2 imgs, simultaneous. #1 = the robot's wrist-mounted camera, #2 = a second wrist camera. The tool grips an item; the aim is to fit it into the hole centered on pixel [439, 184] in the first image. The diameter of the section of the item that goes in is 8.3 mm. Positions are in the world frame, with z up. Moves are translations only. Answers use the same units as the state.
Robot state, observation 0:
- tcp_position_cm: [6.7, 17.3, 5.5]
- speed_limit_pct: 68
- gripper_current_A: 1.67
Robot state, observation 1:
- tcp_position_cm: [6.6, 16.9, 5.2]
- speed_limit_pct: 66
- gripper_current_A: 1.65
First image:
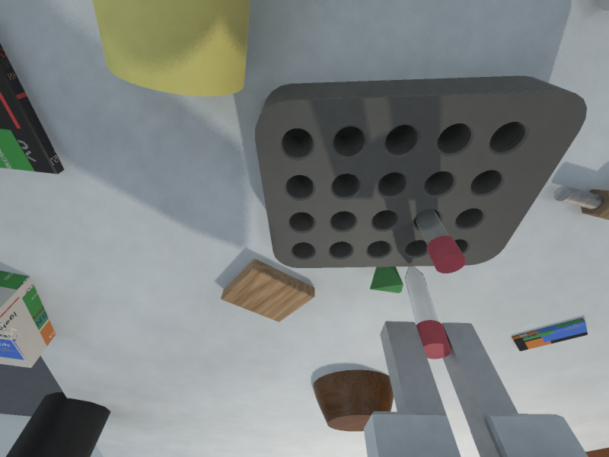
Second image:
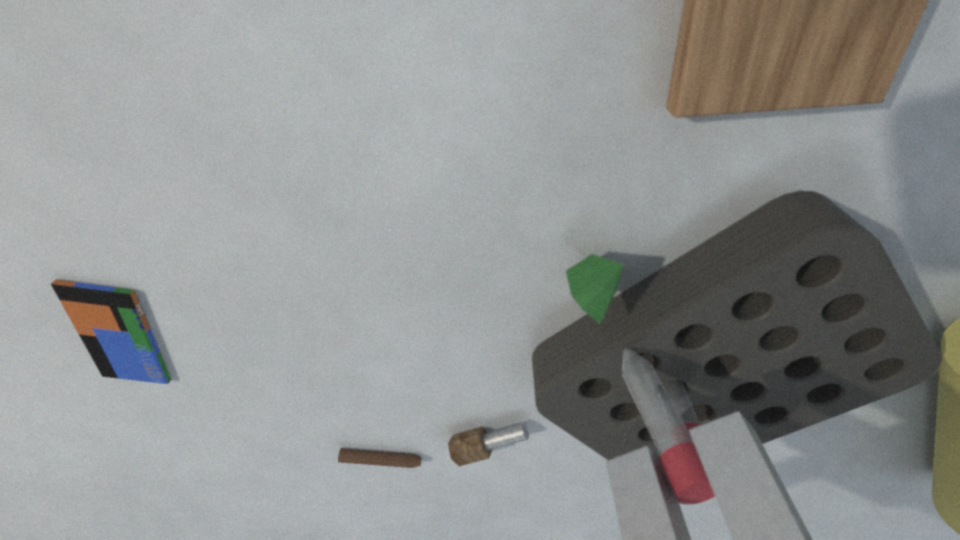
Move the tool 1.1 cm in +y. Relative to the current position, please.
[0.0, 1.1, 0.0]
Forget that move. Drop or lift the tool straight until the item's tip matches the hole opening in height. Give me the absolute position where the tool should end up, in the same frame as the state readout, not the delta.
[6.6, 16.9, 5.1]
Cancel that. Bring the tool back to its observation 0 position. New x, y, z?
[6.7, 17.3, 5.5]
